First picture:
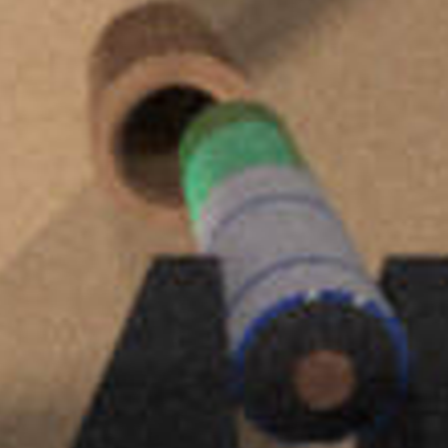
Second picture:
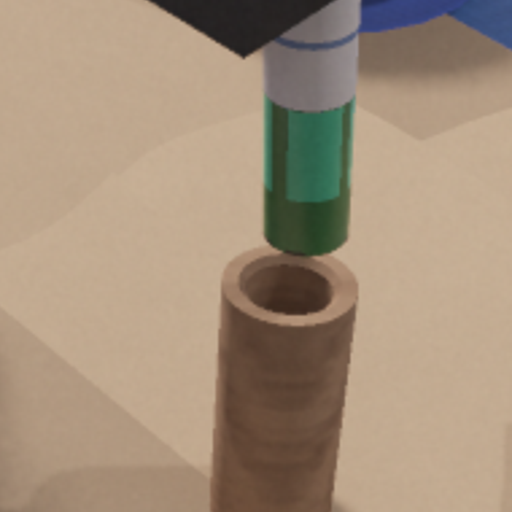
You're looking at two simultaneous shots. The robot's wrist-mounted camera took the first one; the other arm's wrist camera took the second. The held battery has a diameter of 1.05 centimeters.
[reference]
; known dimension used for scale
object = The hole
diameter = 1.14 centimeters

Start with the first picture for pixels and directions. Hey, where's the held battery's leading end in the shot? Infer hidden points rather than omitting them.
x=237, y=154

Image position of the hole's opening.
x=179, y=143

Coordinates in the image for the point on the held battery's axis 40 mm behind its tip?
x=310, y=344

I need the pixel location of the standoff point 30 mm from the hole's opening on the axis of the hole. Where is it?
x=206, y=233

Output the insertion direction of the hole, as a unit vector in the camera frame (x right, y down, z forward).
[0.00, -0.33, 0.94]

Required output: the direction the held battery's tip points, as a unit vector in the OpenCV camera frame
[0.00, -0.38, 0.92]

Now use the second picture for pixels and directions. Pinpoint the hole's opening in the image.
x=290, y=283

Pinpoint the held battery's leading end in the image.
x=305, y=234

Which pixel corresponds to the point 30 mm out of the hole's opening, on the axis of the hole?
x=309, y=67

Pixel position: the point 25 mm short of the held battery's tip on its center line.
x=310, y=41

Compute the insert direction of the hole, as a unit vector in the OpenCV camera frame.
[-0.08, 0.71, 0.70]

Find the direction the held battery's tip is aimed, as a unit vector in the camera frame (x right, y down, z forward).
[-0.02, 0.71, 0.71]

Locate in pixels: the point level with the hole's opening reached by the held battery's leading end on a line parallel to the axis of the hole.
x=299, y=305

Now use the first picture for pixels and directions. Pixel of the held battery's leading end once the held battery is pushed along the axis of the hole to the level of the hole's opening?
x=225, y=129

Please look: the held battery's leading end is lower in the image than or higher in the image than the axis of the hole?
higher

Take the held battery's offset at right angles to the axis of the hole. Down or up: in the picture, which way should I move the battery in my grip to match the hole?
down

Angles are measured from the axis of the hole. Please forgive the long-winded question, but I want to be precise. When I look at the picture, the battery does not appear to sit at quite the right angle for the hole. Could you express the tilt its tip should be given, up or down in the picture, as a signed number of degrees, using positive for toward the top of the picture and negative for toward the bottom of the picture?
-3.4°

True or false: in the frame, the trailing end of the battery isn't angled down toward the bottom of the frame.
False
